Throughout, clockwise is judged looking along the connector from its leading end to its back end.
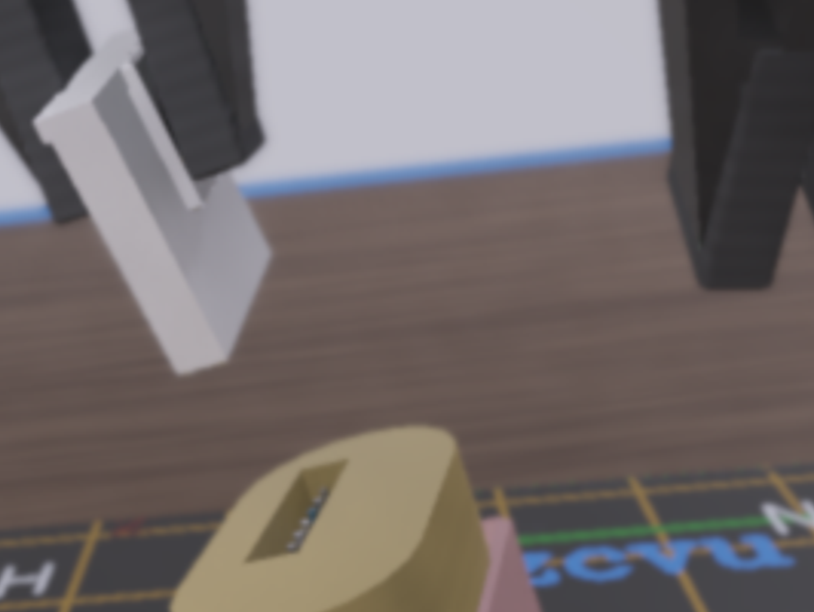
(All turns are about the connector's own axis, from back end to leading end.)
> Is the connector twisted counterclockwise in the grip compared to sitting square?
Yes
